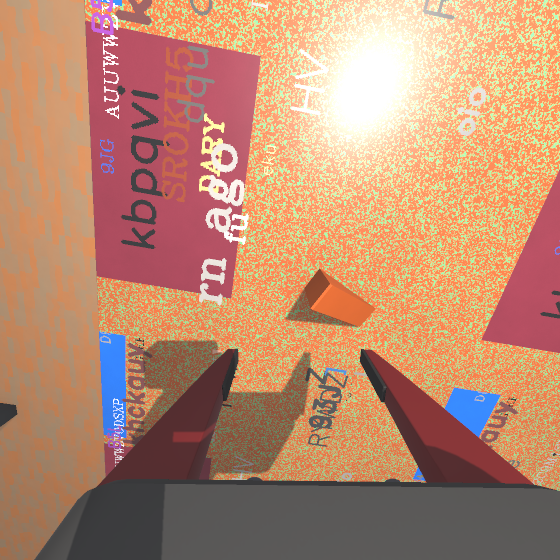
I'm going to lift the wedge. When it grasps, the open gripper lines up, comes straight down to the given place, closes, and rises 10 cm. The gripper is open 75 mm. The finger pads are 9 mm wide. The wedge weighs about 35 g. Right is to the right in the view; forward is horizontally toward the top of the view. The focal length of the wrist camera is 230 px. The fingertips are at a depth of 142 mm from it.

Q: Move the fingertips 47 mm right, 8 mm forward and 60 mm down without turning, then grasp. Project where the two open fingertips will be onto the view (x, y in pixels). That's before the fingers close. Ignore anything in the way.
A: (306, 306) and (394, 306)

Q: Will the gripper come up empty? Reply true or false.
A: true
